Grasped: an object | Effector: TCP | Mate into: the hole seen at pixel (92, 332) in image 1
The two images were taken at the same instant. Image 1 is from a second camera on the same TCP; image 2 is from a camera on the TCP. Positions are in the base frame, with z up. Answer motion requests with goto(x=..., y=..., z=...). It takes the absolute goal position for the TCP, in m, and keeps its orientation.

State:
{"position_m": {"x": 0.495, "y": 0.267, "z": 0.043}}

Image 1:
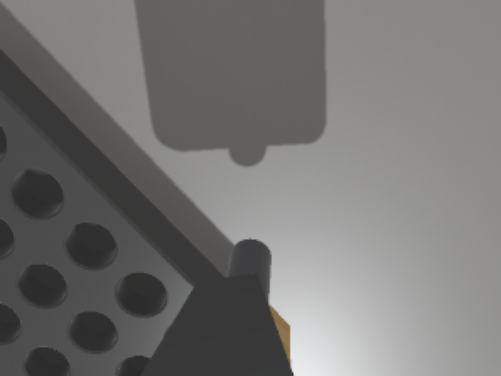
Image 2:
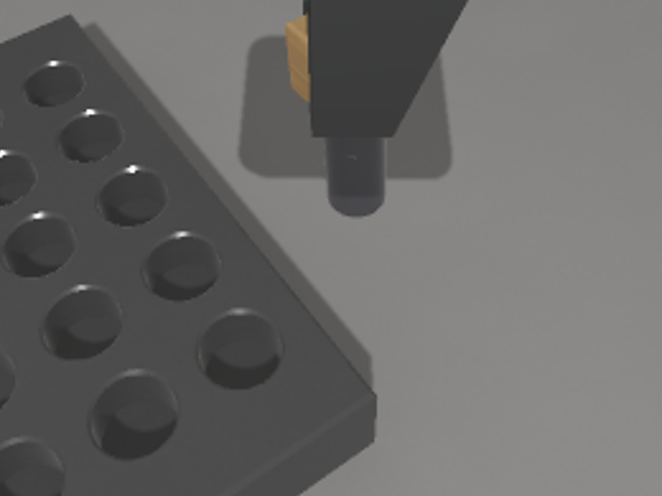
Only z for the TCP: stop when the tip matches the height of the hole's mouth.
goto(x=0.495, y=0.267, z=0.039)
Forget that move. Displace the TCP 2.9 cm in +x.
goto(x=0.524, y=0.267, z=0.043)
